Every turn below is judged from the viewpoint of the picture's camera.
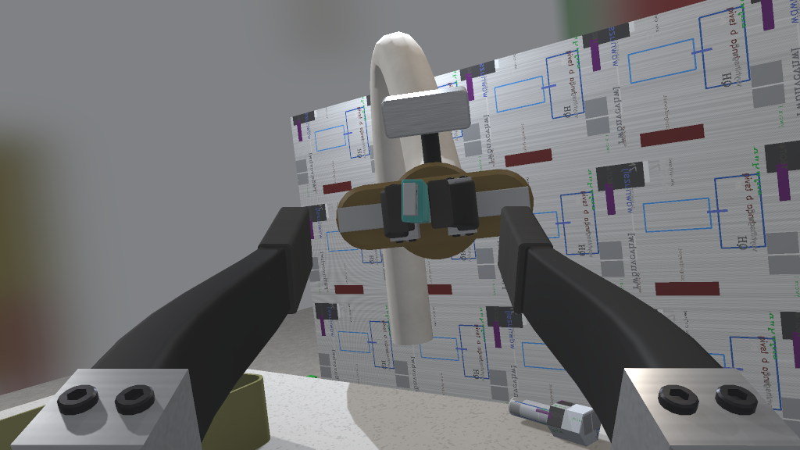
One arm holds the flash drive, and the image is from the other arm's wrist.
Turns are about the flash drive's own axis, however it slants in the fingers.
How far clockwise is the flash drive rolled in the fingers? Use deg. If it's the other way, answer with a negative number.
6
